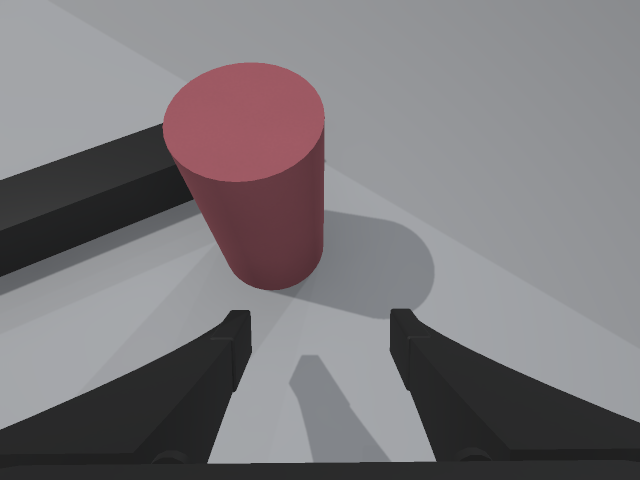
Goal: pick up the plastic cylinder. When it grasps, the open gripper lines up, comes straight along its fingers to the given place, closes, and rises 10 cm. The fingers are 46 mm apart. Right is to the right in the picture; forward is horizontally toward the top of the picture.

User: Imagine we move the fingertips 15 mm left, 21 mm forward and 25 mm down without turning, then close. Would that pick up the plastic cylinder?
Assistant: No.

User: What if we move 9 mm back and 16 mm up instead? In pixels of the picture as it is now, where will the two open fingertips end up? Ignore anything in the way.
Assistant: [239, 348] and [401, 346]

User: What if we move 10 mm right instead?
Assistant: [281, 332] and [419, 330]

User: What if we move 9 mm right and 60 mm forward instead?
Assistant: [285, 183] and [398, 182]

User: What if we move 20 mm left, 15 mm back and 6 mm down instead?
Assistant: [188, 381] and [329, 380]
